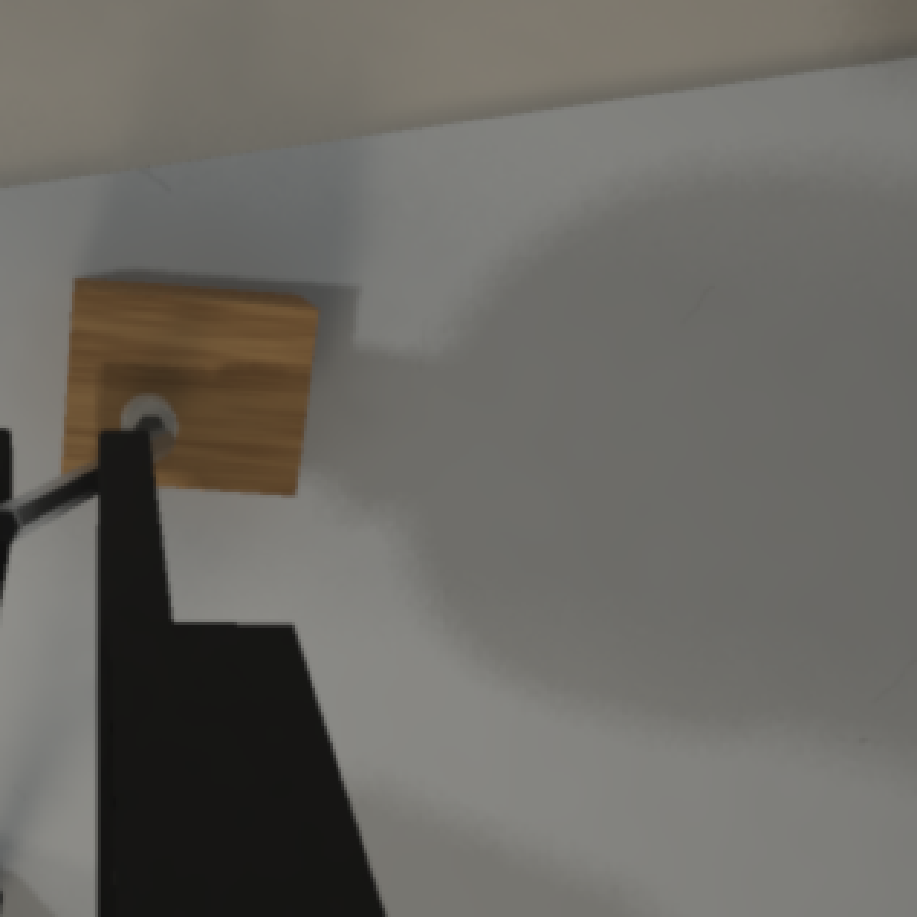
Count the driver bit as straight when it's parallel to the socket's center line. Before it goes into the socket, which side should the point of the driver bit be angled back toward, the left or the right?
It should be angled back toward the left.
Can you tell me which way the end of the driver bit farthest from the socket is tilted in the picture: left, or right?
Left
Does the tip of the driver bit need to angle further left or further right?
Further left
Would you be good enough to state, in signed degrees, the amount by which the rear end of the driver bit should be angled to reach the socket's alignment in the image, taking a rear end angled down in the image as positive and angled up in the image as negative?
+3°
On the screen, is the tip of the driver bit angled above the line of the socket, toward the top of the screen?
No
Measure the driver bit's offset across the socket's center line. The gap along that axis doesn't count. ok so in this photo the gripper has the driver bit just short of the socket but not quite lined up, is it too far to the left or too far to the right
too far to the right
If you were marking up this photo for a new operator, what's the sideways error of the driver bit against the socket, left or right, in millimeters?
Right, 2.1 mm
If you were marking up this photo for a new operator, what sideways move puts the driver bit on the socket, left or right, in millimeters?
Left, 2.1 mm
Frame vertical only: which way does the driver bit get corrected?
Toward the top
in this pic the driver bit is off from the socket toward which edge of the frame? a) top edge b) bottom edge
b
